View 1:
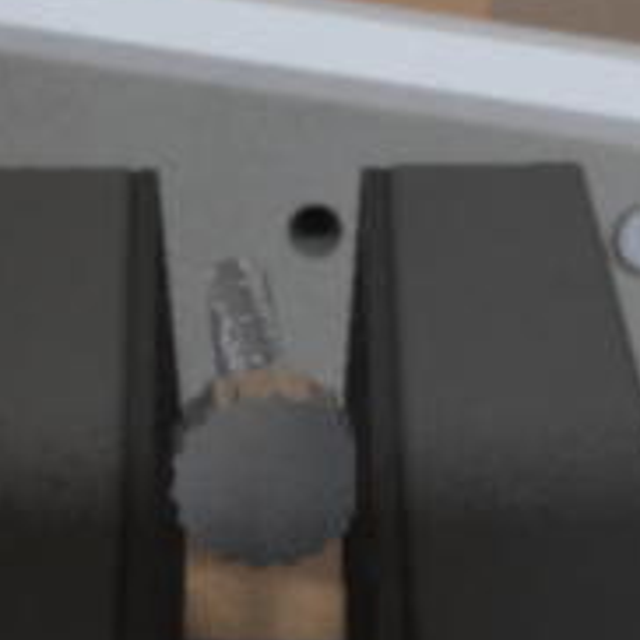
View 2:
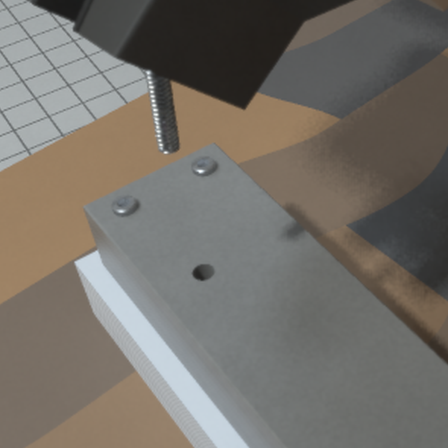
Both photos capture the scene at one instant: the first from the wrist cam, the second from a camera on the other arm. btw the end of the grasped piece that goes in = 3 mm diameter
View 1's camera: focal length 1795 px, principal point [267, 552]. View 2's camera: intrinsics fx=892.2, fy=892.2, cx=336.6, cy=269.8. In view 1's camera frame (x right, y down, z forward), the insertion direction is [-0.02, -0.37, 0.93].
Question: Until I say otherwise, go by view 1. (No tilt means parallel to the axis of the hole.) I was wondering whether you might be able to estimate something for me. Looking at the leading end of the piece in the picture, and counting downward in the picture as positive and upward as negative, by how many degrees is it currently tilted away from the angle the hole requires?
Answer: -6°

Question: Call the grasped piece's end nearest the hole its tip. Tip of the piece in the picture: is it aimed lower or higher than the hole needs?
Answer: higher

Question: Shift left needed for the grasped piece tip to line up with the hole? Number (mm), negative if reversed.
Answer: -5.1

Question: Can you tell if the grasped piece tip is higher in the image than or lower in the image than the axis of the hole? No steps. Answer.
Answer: Higher

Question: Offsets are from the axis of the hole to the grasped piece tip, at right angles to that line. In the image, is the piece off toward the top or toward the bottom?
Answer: Top
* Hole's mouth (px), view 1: [315, 231]
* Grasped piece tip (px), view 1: [237, 284]
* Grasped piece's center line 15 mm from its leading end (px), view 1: [256, 406]
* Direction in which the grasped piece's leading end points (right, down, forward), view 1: [-0.07, -0.46, 0.89]
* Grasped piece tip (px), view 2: [169, 148]
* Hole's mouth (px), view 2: [203, 272]
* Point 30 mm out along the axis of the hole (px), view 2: [170, 125]
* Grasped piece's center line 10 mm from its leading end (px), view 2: [158, 80]
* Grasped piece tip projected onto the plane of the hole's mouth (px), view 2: [204, 302]
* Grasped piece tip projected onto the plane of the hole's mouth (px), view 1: [236, 170]
